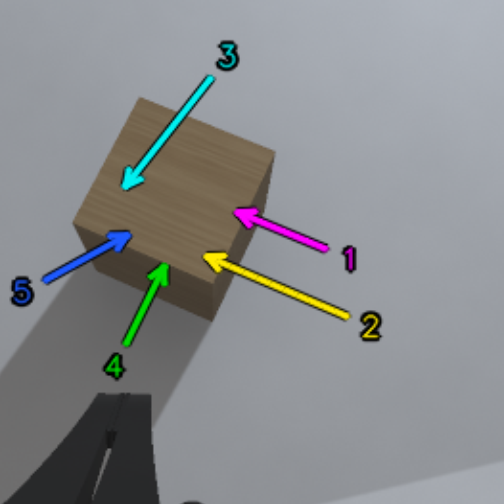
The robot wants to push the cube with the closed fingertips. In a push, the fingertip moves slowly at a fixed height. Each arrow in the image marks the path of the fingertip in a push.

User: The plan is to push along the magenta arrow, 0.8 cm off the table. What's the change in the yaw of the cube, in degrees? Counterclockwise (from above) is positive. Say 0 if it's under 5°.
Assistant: 10
